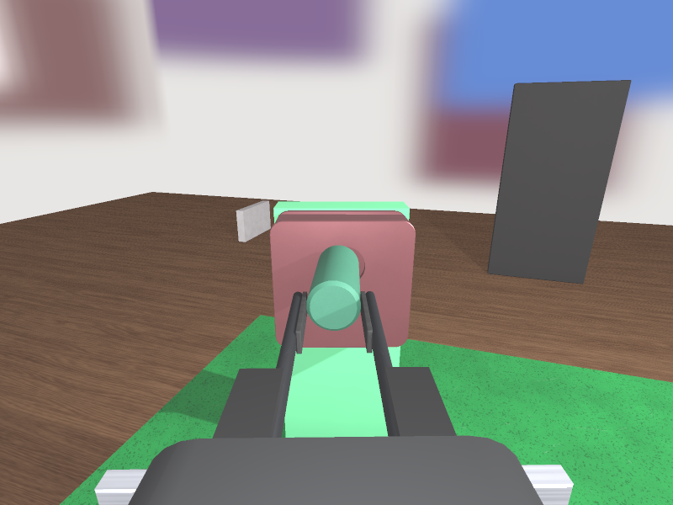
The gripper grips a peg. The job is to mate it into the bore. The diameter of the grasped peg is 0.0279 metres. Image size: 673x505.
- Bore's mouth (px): (344,266)
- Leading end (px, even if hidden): (338,264)
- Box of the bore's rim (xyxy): [323, 246, 365, 285]
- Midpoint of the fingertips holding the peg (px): (333,300)
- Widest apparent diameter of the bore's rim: 42 px
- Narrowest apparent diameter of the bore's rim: 39 px
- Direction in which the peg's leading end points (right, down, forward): [0.04, -0.28, 0.96]
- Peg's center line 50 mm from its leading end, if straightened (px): (339,295)
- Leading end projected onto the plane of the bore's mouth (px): (338,262)

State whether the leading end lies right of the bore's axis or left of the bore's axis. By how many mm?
Left, 3.9 mm

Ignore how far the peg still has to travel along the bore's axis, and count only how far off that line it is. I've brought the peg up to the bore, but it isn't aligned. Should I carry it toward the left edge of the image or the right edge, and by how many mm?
The right edge, 3.9 mm

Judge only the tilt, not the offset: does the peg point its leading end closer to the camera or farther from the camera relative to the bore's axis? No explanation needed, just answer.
Farther

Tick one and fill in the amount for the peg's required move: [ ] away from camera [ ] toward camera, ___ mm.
Away from camera, 3.2 mm

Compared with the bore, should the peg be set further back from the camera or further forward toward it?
Further back

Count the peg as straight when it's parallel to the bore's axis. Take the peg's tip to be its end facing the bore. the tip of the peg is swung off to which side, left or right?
right

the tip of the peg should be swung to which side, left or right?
left
